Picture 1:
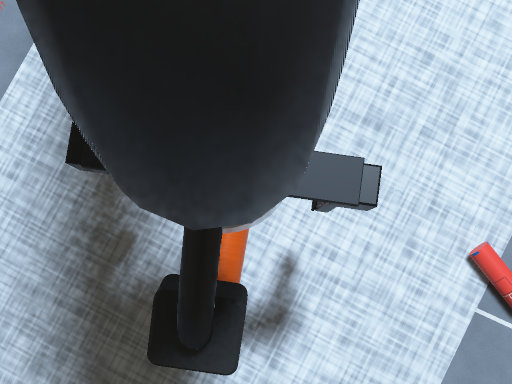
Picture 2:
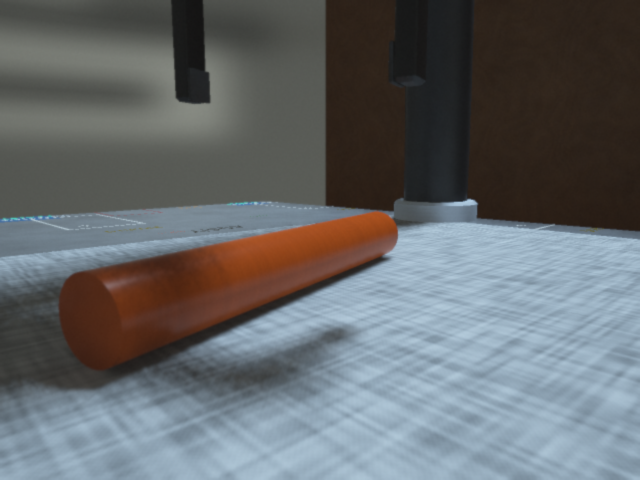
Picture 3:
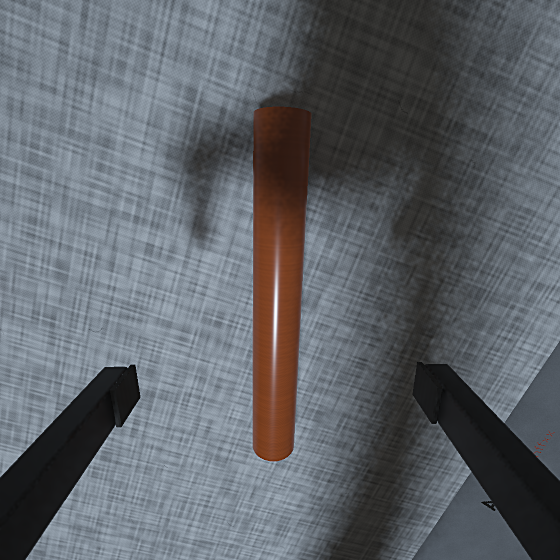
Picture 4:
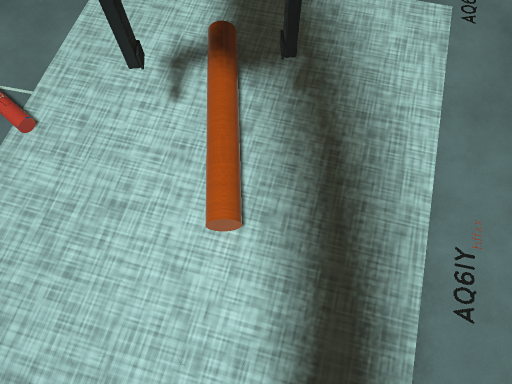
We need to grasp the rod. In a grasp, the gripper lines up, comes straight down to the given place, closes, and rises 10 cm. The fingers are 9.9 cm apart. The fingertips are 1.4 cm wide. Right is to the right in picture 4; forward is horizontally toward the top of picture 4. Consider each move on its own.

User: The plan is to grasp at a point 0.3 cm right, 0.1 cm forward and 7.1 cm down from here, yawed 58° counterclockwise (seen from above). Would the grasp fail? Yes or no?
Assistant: Yes

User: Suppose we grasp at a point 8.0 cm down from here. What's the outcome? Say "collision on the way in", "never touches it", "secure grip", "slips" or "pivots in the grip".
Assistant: secure grip
